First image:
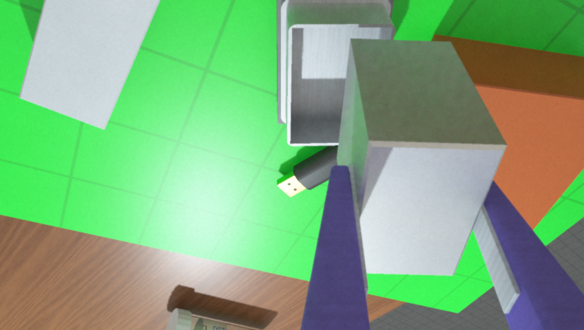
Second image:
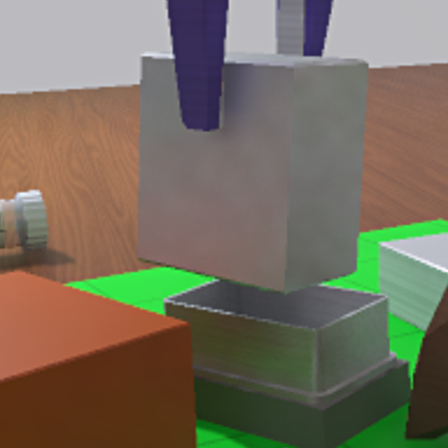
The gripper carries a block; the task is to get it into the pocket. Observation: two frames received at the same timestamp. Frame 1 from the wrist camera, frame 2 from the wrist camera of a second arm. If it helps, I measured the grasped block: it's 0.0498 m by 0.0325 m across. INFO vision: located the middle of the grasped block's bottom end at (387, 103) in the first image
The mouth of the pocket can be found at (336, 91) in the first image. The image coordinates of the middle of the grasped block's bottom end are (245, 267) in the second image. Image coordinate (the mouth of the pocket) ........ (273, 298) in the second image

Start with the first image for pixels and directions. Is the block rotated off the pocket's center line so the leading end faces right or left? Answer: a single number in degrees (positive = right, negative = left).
+3
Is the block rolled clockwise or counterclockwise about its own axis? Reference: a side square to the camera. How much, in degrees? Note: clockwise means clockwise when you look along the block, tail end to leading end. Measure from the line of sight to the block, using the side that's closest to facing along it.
clockwise, 21 degrees
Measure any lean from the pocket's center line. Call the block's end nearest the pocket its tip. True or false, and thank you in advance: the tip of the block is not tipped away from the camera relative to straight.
False
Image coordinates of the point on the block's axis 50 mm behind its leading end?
(413, 202)
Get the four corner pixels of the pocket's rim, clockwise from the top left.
(292, 27), (392, 27), (372, 142), (290, 143)
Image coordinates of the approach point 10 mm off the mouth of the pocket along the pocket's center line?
(339, 106)
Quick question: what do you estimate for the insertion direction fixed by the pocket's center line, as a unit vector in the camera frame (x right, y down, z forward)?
[-0.06, -0.68, 0.73]
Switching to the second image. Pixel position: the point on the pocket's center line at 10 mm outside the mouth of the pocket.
(272, 264)
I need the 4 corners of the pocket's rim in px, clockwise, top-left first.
(165, 300), (239, 272), (385, 296), (315, 329)
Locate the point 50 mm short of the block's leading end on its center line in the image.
(252, 81)
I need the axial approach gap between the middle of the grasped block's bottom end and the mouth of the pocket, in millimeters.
13.2 mm
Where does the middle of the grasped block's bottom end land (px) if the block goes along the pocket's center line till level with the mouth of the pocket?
(247, 315)
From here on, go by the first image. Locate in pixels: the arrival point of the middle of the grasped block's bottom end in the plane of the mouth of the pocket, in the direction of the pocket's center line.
(380, 83)
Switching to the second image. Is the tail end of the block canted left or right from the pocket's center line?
right
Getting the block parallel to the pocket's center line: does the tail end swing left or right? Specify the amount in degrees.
left, 5 degrees
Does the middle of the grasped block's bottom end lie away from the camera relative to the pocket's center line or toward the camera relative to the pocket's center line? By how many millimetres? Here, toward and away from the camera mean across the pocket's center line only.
toward, 15.2 mm
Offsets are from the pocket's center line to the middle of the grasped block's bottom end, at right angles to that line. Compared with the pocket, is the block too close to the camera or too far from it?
Too close
